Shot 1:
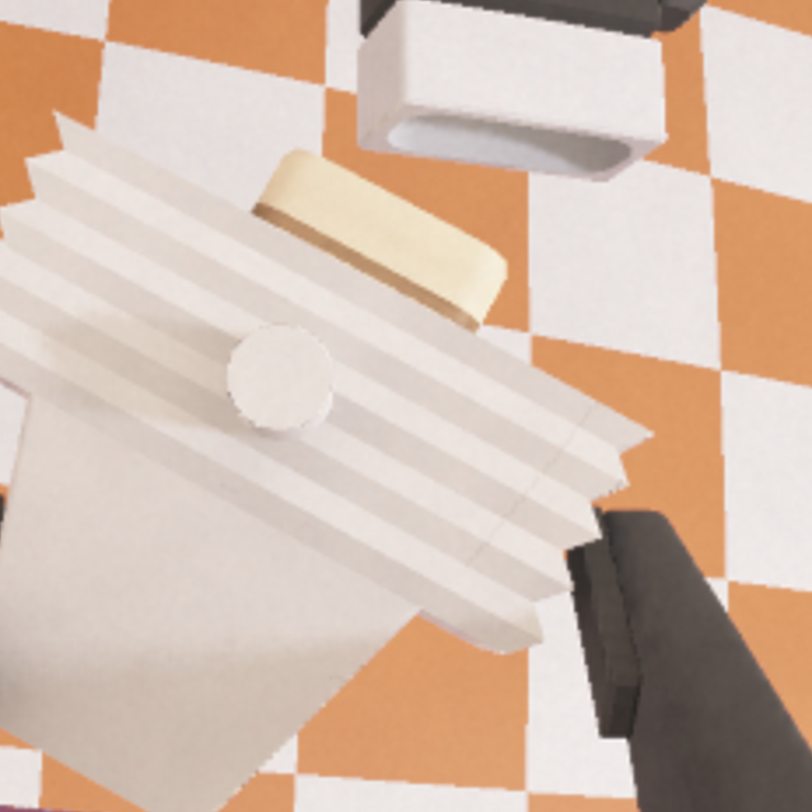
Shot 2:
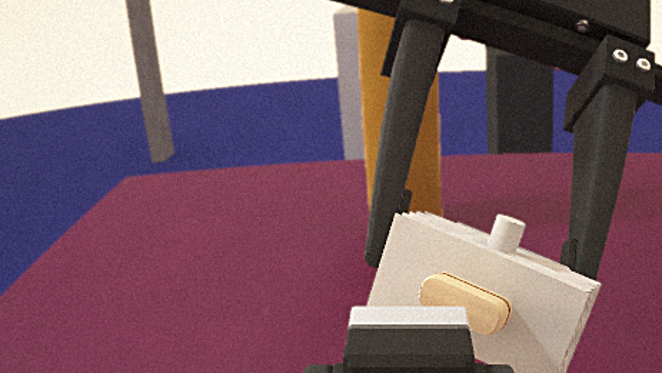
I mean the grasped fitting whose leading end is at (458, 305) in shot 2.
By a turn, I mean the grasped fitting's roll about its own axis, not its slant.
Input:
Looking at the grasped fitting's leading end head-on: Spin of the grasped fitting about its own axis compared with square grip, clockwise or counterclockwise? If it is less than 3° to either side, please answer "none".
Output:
none
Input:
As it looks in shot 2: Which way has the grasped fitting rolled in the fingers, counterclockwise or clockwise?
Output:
Clockwise
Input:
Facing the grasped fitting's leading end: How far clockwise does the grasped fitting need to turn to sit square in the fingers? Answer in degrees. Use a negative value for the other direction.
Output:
-2
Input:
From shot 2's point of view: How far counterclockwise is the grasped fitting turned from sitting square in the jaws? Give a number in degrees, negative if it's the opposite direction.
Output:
-2
